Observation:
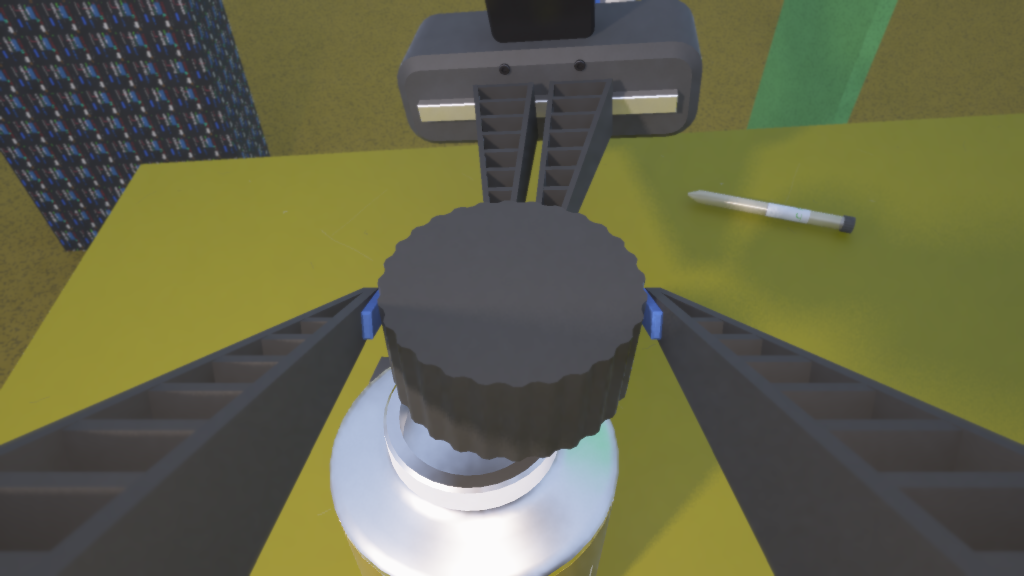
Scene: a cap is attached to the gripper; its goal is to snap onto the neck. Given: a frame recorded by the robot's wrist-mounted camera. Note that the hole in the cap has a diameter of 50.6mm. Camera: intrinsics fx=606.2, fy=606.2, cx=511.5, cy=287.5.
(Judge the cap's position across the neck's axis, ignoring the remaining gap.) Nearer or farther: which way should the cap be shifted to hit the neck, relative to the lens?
Farther
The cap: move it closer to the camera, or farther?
Farther
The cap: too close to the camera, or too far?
Too close
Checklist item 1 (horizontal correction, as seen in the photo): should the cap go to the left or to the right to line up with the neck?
Left
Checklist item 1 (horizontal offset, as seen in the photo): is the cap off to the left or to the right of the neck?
Right
